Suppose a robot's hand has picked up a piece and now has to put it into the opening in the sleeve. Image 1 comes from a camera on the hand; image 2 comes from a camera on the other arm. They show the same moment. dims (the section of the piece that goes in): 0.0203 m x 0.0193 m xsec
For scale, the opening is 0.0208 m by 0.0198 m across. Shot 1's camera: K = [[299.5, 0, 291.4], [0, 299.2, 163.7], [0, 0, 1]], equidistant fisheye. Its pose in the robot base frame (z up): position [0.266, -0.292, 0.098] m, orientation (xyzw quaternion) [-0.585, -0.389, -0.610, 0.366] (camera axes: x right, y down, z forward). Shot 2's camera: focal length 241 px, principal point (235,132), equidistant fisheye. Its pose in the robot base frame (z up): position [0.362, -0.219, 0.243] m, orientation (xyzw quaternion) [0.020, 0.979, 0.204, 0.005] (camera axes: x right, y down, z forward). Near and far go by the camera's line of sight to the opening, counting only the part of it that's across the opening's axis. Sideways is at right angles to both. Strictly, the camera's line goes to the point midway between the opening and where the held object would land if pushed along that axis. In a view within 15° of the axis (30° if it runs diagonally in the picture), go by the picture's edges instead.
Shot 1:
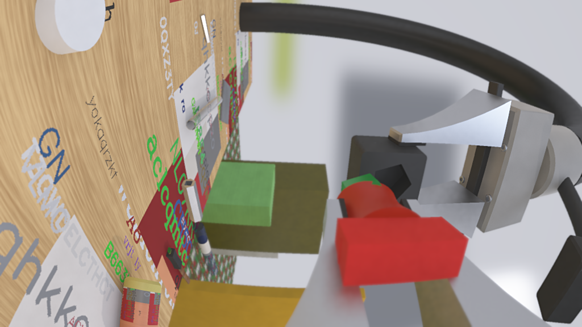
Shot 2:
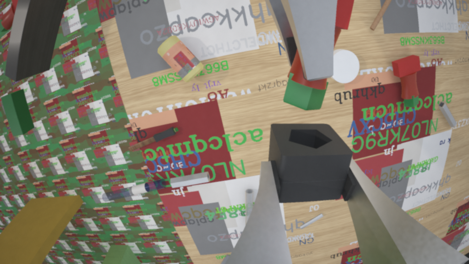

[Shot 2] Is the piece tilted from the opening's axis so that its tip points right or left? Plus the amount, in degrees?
Left, 10°

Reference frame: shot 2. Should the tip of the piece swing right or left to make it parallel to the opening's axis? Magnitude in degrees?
Right, 10°

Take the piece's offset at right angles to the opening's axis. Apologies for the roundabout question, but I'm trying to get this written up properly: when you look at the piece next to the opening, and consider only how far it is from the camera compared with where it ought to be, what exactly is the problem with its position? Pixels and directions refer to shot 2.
It's too far from the camera

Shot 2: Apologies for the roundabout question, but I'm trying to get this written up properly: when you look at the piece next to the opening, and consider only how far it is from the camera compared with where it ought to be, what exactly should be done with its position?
Move it closer to the camera

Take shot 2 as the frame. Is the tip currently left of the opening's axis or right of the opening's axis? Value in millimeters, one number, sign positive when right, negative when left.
-6.1

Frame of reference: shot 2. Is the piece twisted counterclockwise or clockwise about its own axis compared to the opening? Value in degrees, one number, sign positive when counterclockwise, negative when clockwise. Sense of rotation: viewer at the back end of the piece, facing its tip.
0

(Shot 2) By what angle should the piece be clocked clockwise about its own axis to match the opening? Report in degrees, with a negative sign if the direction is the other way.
0
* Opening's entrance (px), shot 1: (390,184)
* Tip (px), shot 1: (359,195)
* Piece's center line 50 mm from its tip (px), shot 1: (400,250)
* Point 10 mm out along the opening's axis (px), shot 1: (397,194)
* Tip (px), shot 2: (300,103)
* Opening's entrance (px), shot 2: (309,137)
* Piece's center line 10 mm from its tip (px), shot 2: (305,84)
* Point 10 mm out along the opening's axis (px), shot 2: (311,116)
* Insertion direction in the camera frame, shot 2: [0.00, 0.91, 0.42]
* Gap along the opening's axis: 10.2 mm
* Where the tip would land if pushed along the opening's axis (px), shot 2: (298,122)
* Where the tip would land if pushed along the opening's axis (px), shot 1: (354,184)
